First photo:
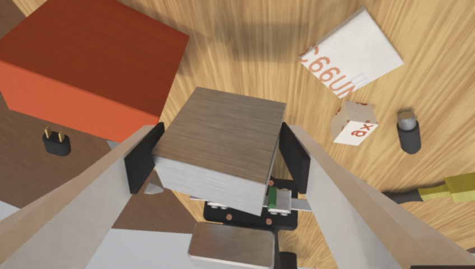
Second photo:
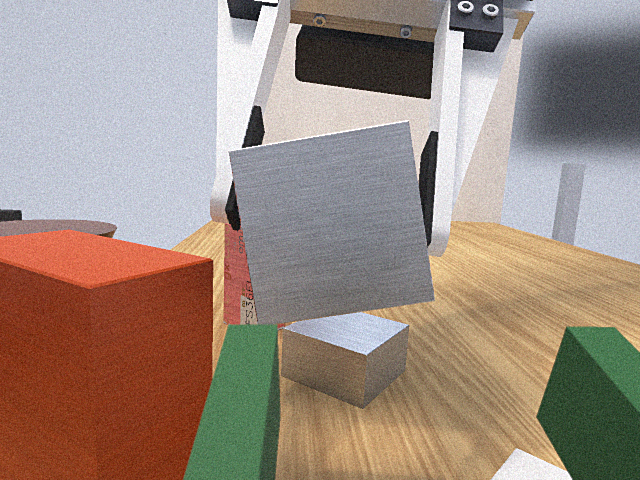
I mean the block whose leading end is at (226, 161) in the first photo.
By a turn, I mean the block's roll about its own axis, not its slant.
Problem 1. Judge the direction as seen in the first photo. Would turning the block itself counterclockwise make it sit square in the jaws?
Yes
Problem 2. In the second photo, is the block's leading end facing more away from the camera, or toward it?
Toward
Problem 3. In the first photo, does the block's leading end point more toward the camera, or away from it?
Away
